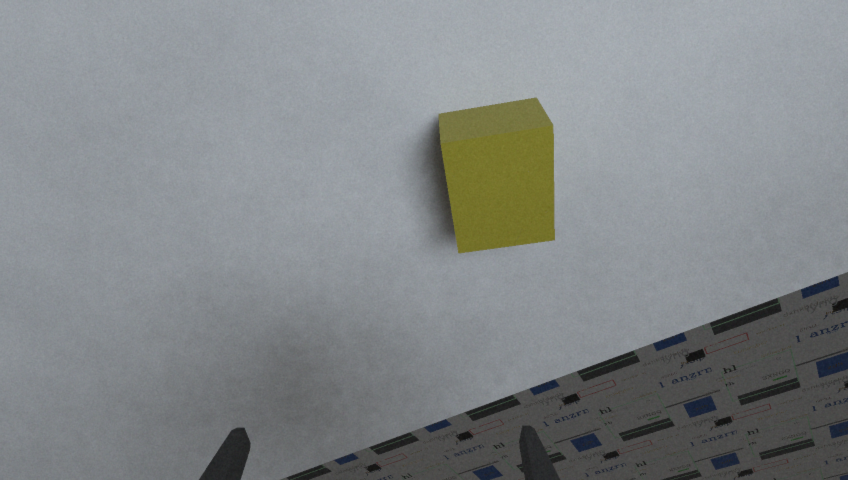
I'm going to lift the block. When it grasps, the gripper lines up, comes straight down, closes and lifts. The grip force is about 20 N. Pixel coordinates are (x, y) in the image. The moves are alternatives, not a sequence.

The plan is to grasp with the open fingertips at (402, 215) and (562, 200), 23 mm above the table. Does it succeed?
Yes

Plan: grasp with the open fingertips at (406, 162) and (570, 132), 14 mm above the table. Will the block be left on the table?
No

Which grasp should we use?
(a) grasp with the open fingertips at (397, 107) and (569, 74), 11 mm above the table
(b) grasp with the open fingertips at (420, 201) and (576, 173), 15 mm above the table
(b)

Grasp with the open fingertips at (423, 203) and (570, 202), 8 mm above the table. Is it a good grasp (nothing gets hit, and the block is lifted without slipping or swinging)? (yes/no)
yes

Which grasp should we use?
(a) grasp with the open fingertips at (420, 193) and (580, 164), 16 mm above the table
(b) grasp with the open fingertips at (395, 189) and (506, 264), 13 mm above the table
(a)

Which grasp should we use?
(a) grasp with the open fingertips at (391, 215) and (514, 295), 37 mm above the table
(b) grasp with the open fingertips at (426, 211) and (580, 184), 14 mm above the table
(b)
